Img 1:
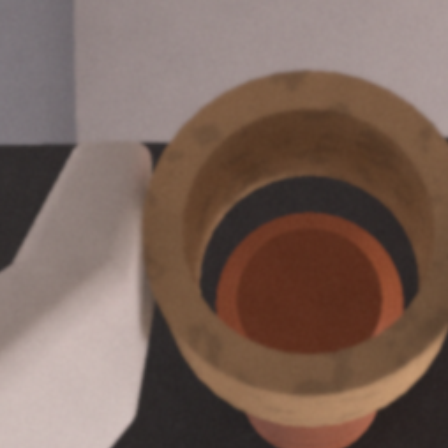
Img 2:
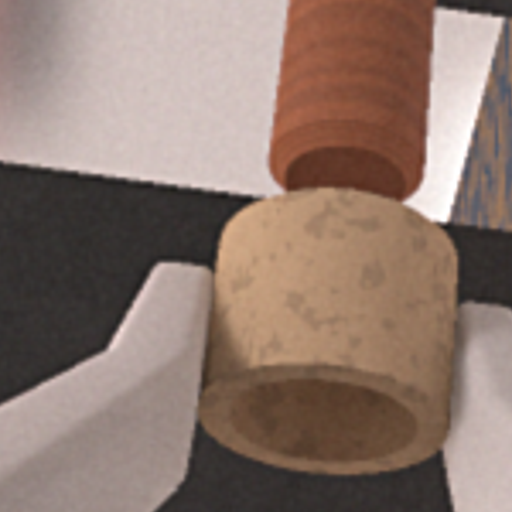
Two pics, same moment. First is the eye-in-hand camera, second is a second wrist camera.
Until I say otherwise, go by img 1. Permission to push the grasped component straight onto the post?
Yes. It's lined up and straight, so push it straight on.
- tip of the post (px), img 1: [309, 299]
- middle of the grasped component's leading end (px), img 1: [309, 281]
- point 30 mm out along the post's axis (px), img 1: [308, 221]
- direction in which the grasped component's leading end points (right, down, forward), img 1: [0.02, 0.21, 0.98]
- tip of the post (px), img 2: [344, 183]
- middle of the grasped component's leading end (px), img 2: [338, 256]
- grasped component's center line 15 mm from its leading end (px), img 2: [326, 381]
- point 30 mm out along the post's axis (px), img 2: [321, 429]
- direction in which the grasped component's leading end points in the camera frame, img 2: [0.09, -0.88, 0.46]
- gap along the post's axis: 9.8 mm
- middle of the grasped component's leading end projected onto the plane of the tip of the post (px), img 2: [345, 181]
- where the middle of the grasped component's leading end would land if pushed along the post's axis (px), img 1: [309, 303]
